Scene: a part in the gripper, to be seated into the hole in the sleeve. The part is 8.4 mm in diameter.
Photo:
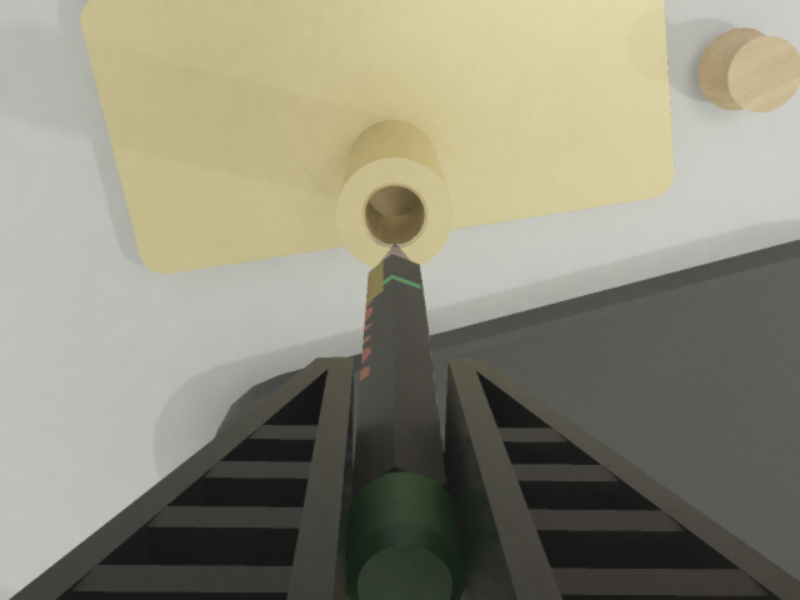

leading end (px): (395, 246)
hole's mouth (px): (394, 216)
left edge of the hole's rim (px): (364, 216)
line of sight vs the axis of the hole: 13.0°
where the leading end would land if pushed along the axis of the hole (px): (394, 209)
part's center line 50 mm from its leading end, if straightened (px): (399, 365)
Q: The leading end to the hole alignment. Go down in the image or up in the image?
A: down
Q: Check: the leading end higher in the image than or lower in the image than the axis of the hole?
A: higher
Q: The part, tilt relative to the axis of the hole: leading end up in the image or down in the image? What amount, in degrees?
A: down, 0.2°
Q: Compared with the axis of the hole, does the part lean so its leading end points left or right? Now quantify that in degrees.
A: right, 0.1°
